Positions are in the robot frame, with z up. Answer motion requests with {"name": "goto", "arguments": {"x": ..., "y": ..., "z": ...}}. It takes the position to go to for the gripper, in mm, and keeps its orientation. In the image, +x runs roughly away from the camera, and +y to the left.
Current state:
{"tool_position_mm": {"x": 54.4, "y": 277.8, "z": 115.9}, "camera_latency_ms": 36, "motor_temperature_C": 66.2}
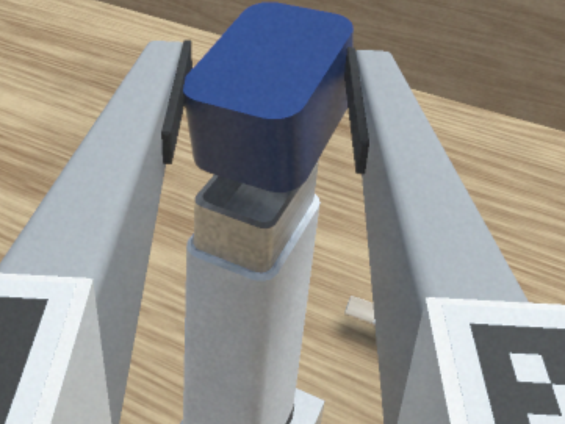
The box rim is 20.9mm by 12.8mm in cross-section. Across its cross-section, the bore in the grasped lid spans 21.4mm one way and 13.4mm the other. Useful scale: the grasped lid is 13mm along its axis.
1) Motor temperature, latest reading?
66.2 C

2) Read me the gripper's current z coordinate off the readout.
115.9 mm

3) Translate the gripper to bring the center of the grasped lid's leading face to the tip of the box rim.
{"name": "goto", "arguments": {"x": 54.8, "y": 279.5, "z": 106.1}}

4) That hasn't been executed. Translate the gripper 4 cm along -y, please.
{"name": "goto", "arguments": {"x": 54.4, "y": 237.8, "z": 115.9}}
